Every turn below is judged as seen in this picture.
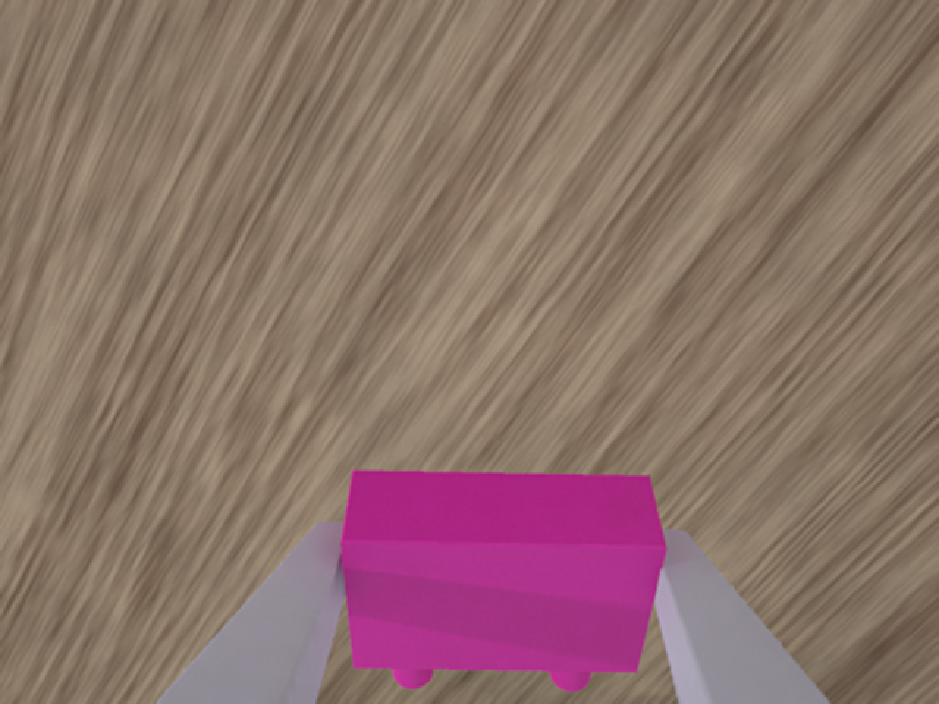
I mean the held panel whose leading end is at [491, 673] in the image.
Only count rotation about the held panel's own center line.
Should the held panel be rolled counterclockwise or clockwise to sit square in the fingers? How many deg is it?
2.2° clockwise
